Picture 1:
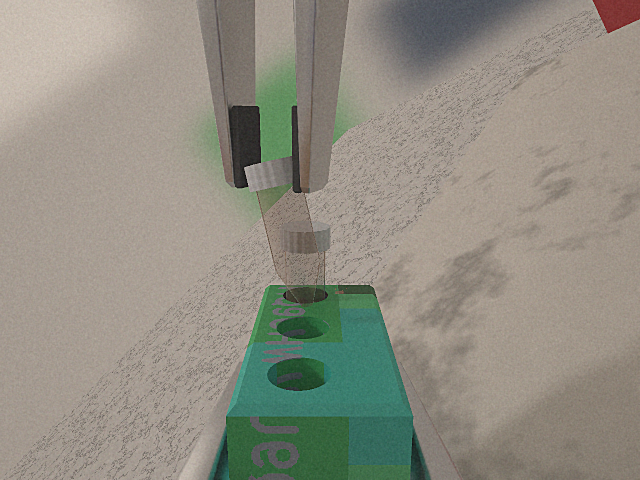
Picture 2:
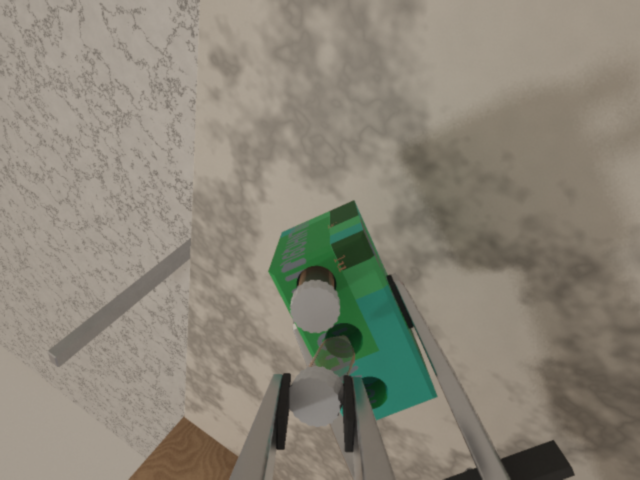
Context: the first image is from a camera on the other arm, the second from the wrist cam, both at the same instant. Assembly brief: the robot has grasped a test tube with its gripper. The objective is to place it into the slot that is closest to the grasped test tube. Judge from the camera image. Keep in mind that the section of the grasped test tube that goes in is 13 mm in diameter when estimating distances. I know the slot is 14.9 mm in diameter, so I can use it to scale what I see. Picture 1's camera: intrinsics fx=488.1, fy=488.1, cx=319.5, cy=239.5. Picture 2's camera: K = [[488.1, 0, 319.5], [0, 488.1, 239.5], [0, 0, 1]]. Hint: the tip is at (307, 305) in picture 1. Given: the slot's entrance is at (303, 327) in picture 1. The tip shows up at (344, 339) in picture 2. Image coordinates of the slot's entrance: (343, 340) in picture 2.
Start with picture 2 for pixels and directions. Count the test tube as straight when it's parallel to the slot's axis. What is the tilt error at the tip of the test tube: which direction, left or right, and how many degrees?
Right, 14°

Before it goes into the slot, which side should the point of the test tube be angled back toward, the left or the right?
It should be angled back toward the left.

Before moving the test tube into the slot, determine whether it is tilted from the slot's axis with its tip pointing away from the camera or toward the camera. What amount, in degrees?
2° away

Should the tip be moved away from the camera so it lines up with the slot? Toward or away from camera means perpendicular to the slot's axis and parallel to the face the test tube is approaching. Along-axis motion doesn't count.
yes

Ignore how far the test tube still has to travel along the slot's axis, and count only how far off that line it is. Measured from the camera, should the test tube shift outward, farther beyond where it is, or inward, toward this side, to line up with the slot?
Outward
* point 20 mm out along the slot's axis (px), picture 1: (302, 258)
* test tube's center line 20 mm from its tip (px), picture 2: (331, 366)
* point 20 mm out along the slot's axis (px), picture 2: (345, 368)
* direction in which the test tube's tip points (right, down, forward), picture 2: [0.26, -0.25, 0.93]
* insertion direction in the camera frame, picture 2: [0.01, -0.27, 0.96]
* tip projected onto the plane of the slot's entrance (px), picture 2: (343, 333)
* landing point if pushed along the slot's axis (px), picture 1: (307, 322)

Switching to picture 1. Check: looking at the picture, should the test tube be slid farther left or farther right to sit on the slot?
Farther left

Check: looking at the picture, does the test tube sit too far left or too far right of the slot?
Too far right
